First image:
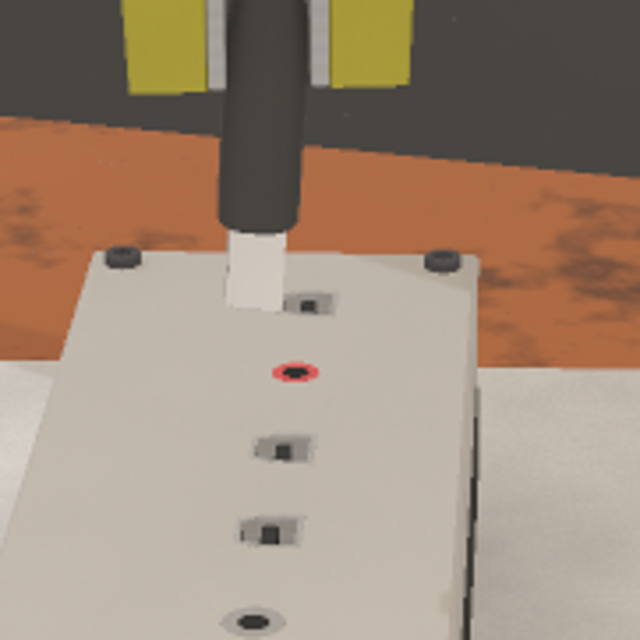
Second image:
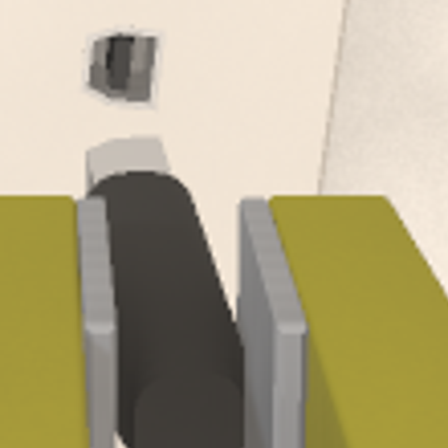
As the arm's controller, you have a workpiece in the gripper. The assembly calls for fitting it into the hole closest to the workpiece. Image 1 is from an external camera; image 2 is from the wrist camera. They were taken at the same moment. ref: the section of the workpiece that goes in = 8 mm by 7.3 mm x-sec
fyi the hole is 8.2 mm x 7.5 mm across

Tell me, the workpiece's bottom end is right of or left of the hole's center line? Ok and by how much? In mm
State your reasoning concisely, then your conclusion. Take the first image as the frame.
Leading end at (252, 298), hole at (268, 531)
Gap along the axis ≈ 34.5 mm
Pushed straight in, it lands at (256, 531)
Its miss has a component of 12.1 px left
Scale that way ≈ 7.34 px/mm
Offset = 12.1 / 7.34 = 1.6 mm
=> left, 1.6 mm

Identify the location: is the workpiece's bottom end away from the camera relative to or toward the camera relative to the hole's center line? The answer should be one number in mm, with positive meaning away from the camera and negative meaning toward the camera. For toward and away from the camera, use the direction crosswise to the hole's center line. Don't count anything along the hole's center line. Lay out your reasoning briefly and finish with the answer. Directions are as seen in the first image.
The first image: leading end at (252, 298), hole at (268, 531)
The second image: leading end at (122, 173), hole at (122, 67)
Let g be the gap along the axis, d the offset away from the first image's camera, and s the offset to the right in the first image
s ≈ -1.6 mm
In the first image it looks 30.8 mm out along the axis: 0.89 g + 0.45 d = 30.8
In the second image it looks 10.4 mm out along the axis: 0.31 g - 0.93 d + 0.17 s = 10.4
Solving: g = 34.6 mm, d = 0.1 mm
=> 0.1

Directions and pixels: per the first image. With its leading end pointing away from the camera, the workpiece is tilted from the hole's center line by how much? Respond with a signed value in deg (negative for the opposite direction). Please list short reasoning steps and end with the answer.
Leading end at (252, 298)
30 mm back along its center line: (264, 87)
If it were straight, that would be at (249, 82)
The difference has a component of 4.8 px toward the camera
At about 2.66 px/mm, that's 4.8 / 2.66 = 1.8 mm
Its rear end leans asin(1.8 / 30) = 3° that way, so its leading end points away from the camera
=> 3
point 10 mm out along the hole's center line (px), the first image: (267, 465)
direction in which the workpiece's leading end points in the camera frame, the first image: [-0.02, 0.86, 0.52]
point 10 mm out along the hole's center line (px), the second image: (126, 94)
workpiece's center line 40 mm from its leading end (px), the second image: (180, 396)
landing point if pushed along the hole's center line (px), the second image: (108, 66)
